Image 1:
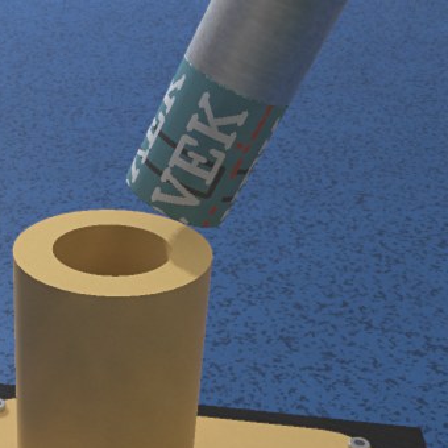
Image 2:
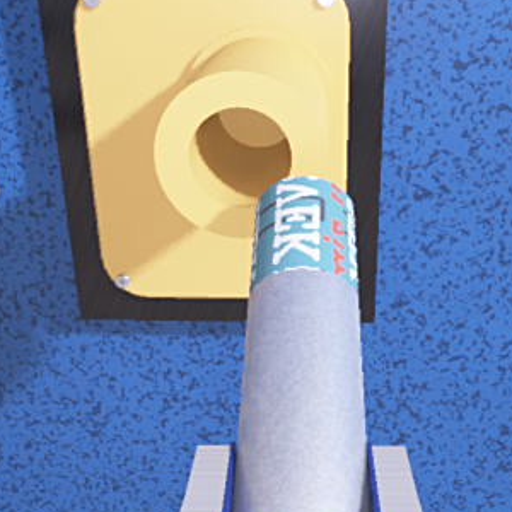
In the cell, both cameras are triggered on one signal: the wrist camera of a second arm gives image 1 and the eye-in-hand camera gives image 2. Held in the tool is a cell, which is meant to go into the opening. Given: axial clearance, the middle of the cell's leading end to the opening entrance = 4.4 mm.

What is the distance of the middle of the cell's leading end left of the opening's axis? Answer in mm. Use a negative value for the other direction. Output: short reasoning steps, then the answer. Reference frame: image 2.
Tip at [304, 212], opening at [240, 158]
Gap along the axis ≈ 4.4 mm
Pushed straight in, it lands at [304, 204]
Its miss has a component of 72.4 px right
Scale that way ≈ 5.26 px/mm
Offset = 72.4 / 5.26 = 13.8 mm
Answer: -13.8
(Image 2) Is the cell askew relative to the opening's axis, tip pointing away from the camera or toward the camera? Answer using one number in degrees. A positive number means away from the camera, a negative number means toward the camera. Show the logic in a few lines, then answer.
If it were straight, the cell would be seen about 21° from end-on
It's seen about 43° from end-on
Its tail end leans 43 - 21 = 22° away from the camera, so its tip points toward the camera
Answer: -22
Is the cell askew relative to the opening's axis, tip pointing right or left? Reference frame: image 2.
left
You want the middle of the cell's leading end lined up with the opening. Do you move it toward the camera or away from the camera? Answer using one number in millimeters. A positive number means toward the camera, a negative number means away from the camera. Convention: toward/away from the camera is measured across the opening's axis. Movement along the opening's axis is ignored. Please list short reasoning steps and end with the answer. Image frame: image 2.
Image 2: tip at [304, 212], opening at [240, 158]
Image 1: tip at [174, 199], opening at [111, 249]
Let g be the gap along the axis, d the offset away from image 2's camera, and s the offset to the right in image 2
s ≈ 13.8 mm
In image 2 it looks 5.3 mm out along the axis: 0.3 g + 0.94 d - 0.15 s = 5.3
In image 1 it looks 8.8 mm out along the axis: 0.9 g - 0.13 d + 0.41 s = 8.8
Solving: g = 4.4 mm, d = 6.4 mm
Answer: 6.4
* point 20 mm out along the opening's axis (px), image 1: [116, 131]
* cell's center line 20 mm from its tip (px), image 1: [229, 94]
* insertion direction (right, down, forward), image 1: [0.01, 0.87, 0.50]
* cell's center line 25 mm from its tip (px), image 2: [303, 315]
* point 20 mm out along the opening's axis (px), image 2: [227, 193]
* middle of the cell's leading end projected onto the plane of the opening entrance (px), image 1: [172, 222]
